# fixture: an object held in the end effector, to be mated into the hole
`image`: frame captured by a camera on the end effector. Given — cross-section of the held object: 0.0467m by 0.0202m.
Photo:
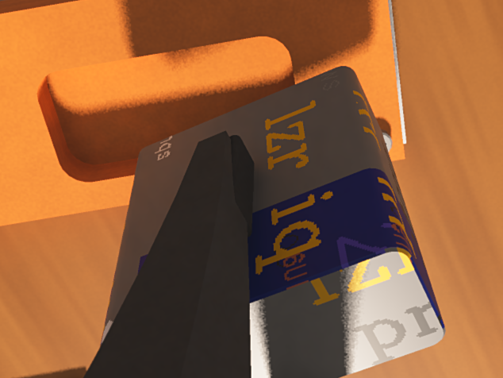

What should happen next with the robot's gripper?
Tilt the object's tail end 5 degrees toward the camera, pivoting on its leading end. Twist it 15 degrees clockwise, as seen from its tail end. Move the object 19 mm left. Then slide it straight in.
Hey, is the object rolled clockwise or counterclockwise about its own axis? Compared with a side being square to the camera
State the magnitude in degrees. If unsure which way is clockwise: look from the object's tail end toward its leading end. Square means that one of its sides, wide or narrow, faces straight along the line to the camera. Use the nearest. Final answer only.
counterclockwise, 22 degrees
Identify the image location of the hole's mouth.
(172, 112)
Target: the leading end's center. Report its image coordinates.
(260, 145)
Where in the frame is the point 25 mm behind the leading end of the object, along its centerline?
(265, 226)
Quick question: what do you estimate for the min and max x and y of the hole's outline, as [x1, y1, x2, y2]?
[29, 31, 306, 186]
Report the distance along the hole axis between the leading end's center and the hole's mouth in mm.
10 mm
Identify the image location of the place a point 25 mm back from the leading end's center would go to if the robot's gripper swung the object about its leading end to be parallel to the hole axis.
(263, 214)
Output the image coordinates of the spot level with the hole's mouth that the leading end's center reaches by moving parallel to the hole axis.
(260, 123)
